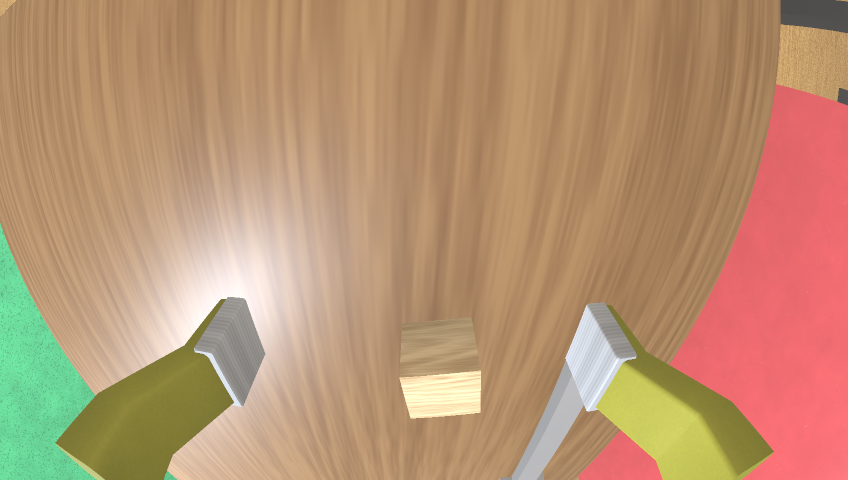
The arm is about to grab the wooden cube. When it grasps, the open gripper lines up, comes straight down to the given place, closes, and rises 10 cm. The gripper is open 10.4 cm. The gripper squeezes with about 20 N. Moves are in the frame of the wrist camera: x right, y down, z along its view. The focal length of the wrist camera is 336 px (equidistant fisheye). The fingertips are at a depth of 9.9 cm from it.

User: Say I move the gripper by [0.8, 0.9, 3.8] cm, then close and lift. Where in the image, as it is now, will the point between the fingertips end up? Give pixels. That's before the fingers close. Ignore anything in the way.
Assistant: [436, 332]

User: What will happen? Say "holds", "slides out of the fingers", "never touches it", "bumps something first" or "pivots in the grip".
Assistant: holds

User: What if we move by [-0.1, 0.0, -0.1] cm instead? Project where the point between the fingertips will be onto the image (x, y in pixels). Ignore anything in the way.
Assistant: [411, 338]

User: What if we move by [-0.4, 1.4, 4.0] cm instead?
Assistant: [409, 341]

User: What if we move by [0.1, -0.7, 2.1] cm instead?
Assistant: [420, 301]

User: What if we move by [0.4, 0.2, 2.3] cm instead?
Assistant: [429, 325]

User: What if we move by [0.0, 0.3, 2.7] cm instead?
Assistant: [417, 325]

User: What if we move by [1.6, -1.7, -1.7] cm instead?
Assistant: [479, 291]
